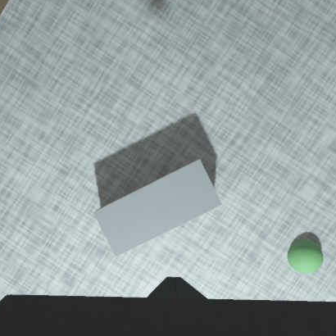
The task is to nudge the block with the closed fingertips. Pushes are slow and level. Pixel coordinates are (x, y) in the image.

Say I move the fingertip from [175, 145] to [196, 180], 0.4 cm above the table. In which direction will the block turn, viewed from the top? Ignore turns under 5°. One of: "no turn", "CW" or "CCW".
CW
